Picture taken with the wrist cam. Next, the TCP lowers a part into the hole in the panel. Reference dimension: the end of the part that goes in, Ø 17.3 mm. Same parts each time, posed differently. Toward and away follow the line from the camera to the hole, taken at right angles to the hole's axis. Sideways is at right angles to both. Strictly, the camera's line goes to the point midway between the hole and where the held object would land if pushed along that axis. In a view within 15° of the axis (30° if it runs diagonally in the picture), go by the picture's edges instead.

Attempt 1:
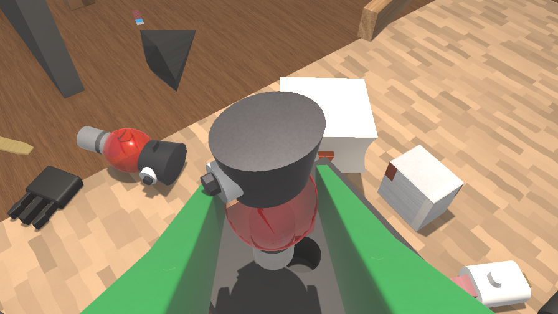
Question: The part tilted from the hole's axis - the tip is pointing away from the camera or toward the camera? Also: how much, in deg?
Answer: away, 1°
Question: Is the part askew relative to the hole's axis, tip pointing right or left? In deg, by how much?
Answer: right, 3°
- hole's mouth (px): [301, 253]
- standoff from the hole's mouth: 22.5 mm

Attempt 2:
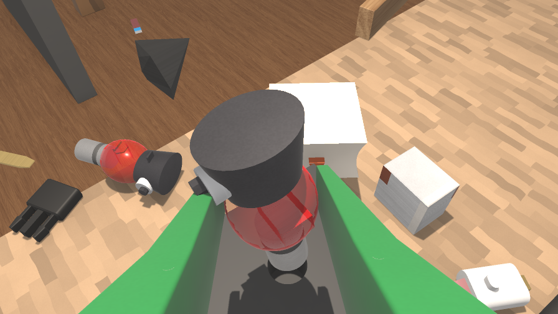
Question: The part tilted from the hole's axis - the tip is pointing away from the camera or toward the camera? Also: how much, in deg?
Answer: toward, 1°
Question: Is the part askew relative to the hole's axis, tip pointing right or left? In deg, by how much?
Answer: right, 9°
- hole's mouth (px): [287, 264]
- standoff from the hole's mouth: 27.3 mm

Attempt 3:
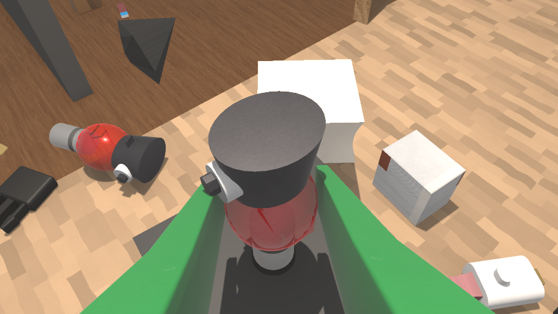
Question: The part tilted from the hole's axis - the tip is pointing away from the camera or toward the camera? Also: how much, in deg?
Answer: 0°
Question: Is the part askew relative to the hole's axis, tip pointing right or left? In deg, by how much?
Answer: 0°
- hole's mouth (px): [273, 254]
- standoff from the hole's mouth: 2.5 mm

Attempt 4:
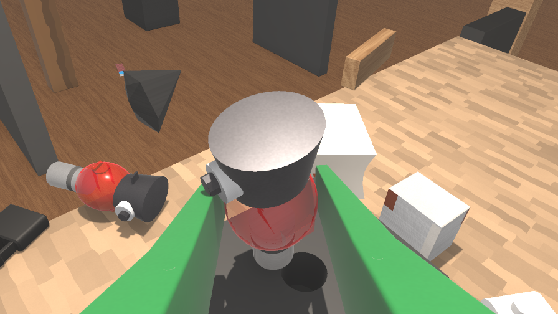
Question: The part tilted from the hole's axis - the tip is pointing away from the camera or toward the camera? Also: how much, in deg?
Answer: away, 13°
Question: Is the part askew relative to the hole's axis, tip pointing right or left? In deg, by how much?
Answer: right, 2°
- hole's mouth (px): [304, 271]
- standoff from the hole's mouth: 2.0 mm

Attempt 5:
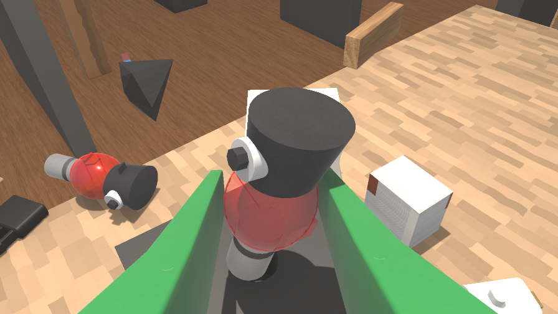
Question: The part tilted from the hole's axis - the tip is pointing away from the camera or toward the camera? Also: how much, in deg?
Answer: away, 2°
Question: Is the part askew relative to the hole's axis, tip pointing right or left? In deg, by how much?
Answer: left, 16°
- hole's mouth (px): [255, 261]
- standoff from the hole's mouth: 4.3 mm

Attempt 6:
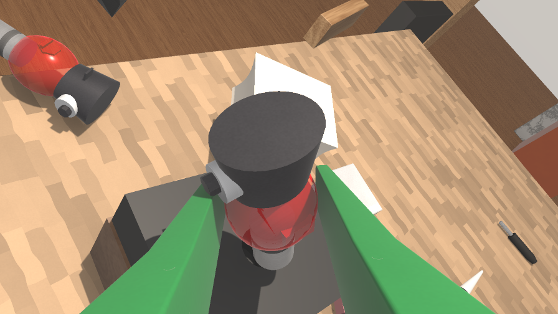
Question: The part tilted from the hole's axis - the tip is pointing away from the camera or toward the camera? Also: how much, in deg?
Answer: away, 22°
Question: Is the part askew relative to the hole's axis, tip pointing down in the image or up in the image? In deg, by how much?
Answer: down, 22°
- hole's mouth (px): [261, 246]
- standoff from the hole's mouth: 11.4 mm

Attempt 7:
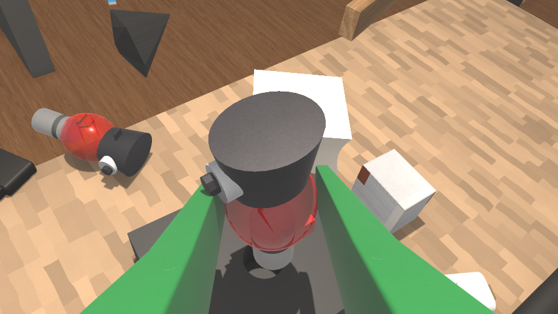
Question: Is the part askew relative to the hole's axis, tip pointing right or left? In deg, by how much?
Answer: right, 8°
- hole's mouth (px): [264, 258]
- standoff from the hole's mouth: 14.0 mm

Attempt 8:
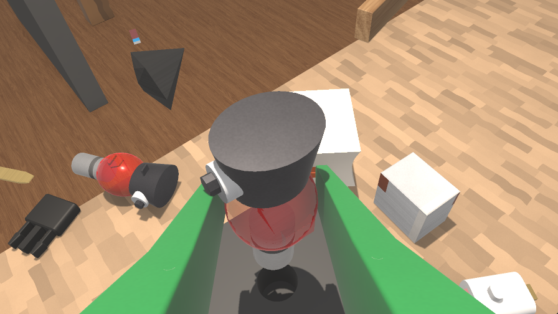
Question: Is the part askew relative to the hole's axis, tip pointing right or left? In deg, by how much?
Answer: left, 2°
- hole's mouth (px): [277, 281]
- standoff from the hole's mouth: 26.9 mm
